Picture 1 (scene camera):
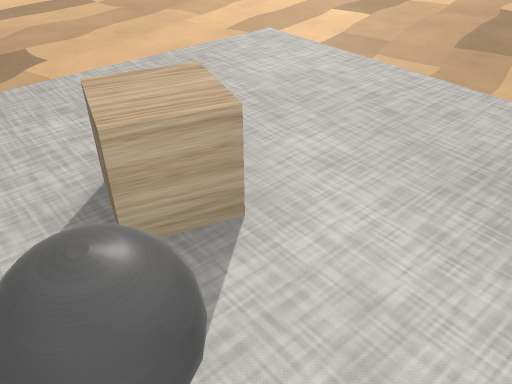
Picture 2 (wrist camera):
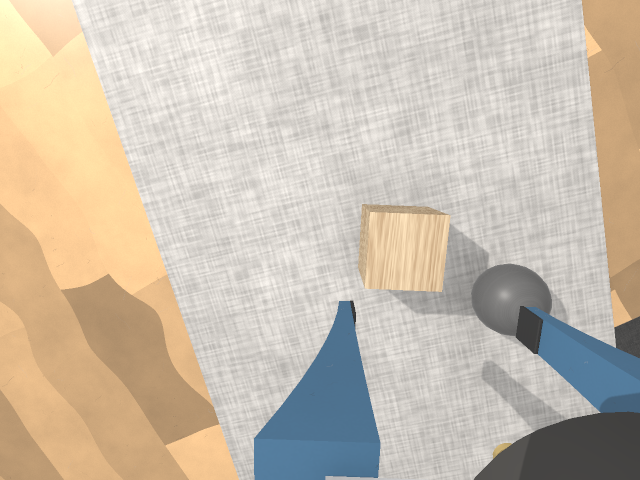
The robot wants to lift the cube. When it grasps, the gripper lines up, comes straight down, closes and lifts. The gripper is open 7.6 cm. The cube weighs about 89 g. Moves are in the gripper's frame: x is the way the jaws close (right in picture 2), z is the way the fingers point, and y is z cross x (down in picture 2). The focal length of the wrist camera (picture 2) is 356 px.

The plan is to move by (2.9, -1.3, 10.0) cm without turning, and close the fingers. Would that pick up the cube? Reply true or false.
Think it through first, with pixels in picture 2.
Open fingertips: (382, 245) and (487, 248)
Their height above the table: 3.2 cm
Way in: a finger hits the cube at (385, 241).
Answer: false
